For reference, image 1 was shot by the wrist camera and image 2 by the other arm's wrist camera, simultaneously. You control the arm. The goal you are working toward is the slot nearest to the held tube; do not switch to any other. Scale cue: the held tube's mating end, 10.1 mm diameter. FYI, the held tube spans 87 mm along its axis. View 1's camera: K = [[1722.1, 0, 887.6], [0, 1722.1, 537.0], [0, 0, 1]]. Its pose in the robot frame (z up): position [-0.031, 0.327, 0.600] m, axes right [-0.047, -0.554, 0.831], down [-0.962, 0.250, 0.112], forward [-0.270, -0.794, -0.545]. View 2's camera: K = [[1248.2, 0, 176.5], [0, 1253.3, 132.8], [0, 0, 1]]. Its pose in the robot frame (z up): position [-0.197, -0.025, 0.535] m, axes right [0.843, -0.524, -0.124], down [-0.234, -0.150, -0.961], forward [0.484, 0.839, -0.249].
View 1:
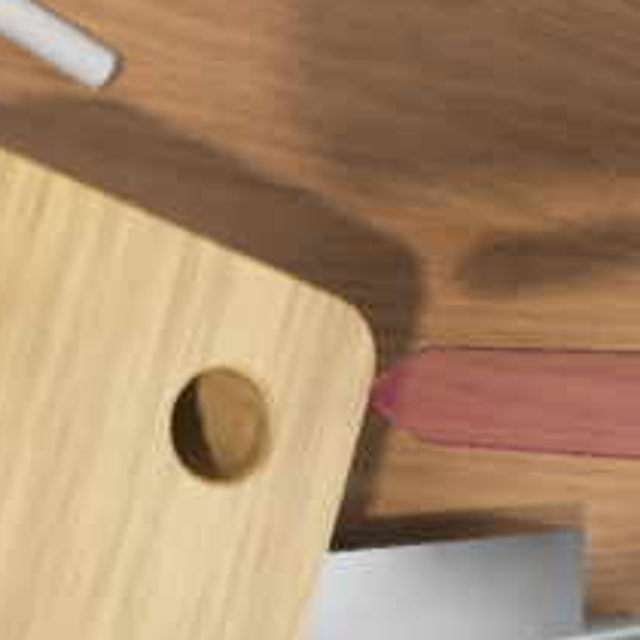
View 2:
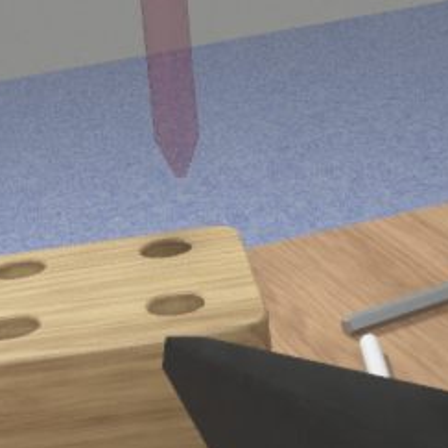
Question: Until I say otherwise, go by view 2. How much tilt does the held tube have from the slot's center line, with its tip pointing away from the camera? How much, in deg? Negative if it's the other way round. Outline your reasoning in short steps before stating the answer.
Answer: If it were straight, the held tube would be seen about 74° from end-on
It's seen about 74° from end-on
Its rear end leans 74 - 74 = 0°
So: 0

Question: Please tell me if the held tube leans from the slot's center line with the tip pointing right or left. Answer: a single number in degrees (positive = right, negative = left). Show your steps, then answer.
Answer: Tip at [180, 176]
30 mm back along its center line: [168, 45]
If it were straight, that would be at [163, 45]
The difference has a component of 4.3 px right
At about 4.54 px/mm, that's 4.3 / 4.54 = 0.9 mm
Its rear end leans asin(0.9 / 30) = 2° that way, so its tip points left
So: -2

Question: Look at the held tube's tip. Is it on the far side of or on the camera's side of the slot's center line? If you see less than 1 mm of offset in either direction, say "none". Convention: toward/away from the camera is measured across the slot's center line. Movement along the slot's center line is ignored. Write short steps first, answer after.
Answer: View 2: tip at [180, 176], slot at [176, 303]
View 1: tip at [376, 392], slot at [224, 425]
Let g be the gap along the axis, d the offset away from view 2's camera, and s the offset to the right in view 2
s ≈ 4.8 mm
In view 2 it looks 27.9 mm out along the axis: 0.93 g + 0.38 d = 27.9
In view 1 it looks 14.3 mm out along the axis: 0.58 g - 0.79 d + 0.17 s = 14.3
Solving: g = 28.4 mm, d = 3.8 mm
So: far side
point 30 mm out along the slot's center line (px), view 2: [159, 177]
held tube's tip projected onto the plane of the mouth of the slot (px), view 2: [195, 293]
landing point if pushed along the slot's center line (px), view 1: [208, 375]

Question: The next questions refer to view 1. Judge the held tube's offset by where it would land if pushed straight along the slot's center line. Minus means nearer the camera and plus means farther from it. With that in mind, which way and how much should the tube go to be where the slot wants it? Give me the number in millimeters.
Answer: +2.7 mm
